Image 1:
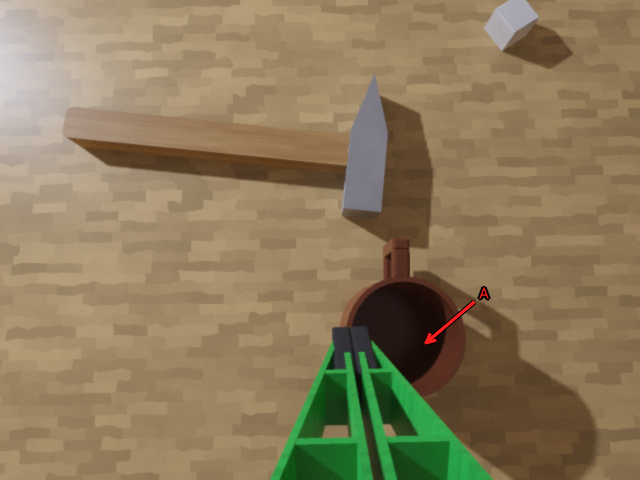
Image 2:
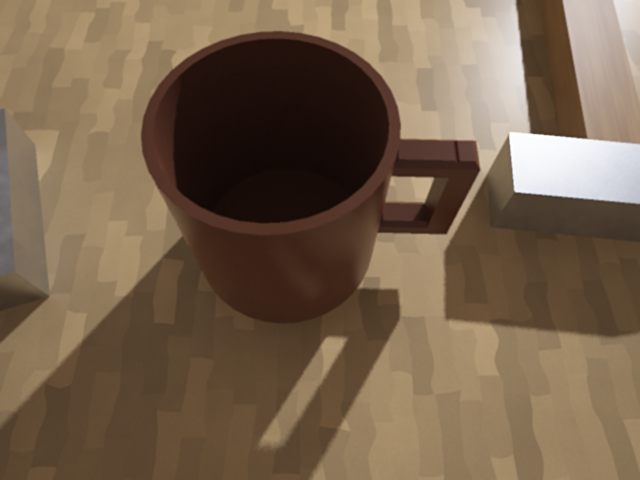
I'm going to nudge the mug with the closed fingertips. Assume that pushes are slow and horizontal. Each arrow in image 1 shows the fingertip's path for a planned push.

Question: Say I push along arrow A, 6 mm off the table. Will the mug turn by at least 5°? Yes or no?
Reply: Yes
